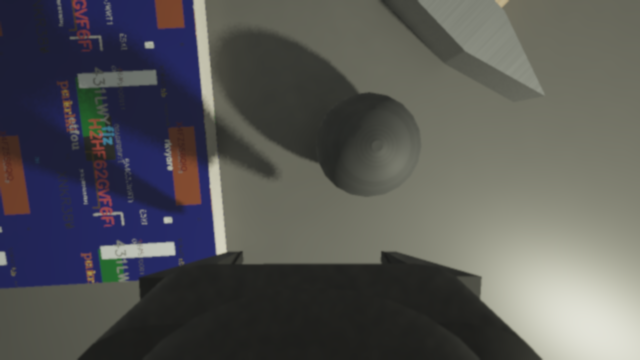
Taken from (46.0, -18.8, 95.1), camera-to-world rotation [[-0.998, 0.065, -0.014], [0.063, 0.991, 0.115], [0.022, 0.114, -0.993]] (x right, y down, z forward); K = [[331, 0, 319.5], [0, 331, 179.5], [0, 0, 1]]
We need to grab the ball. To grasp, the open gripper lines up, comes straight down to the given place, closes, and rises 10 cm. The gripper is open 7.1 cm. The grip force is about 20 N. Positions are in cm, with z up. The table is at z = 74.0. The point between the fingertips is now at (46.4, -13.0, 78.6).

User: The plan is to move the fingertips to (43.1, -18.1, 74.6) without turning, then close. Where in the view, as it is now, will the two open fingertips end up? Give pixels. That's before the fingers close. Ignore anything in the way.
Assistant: (302, 150) and (416, 151)

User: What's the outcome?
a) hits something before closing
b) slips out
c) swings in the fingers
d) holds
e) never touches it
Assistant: d

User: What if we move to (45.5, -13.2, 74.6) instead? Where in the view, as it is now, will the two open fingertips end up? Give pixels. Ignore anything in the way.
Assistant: (270, 229) and (381, 229)
